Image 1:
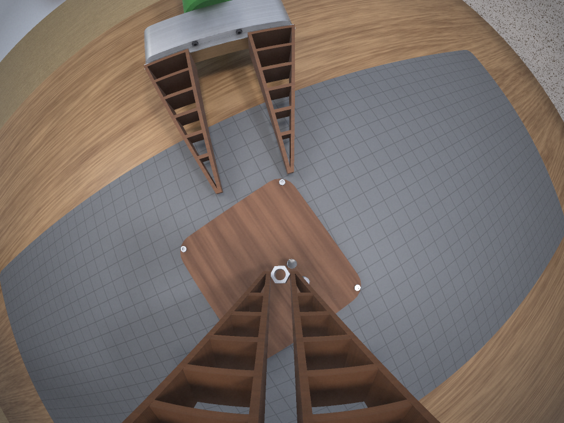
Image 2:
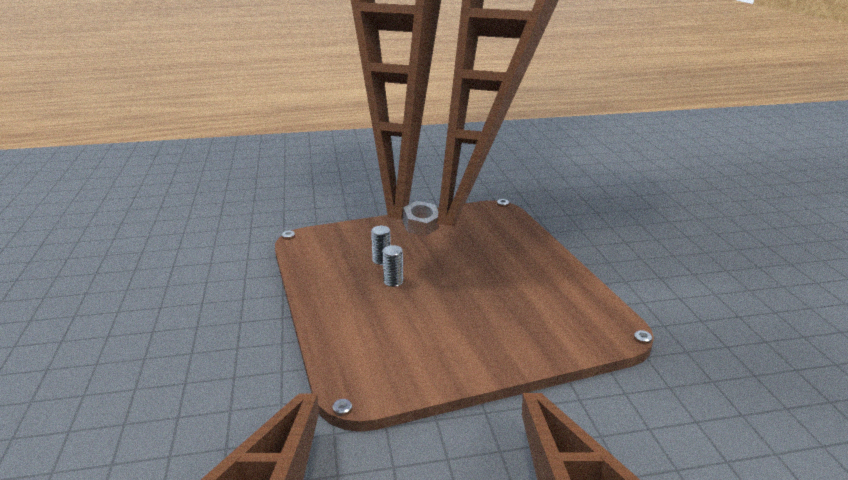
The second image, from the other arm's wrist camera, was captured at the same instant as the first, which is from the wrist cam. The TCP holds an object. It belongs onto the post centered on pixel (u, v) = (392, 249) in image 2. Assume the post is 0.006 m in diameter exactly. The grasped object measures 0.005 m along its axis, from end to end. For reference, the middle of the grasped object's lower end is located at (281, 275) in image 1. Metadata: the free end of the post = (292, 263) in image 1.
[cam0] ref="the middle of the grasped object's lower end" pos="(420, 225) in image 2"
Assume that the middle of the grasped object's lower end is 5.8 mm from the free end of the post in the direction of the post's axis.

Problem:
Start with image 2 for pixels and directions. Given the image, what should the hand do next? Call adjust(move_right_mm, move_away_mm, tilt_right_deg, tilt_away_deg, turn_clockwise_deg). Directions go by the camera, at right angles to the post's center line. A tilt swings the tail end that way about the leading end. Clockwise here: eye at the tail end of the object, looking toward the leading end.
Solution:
adjust(-8.3, -4.2, -5, 10, 0)
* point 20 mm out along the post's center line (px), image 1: (293, 264)
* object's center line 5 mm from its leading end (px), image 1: (279, 274)
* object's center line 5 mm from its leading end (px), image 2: (421, 211)
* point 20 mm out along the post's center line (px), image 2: (391, 187)
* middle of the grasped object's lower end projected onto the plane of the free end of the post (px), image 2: (420, 242)
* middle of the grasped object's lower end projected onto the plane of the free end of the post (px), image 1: (281, 274)
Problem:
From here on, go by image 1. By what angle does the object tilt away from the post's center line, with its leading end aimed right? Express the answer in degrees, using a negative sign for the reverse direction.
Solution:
8
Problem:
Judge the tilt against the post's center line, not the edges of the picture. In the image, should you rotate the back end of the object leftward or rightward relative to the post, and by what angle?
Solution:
Rightward, 8°
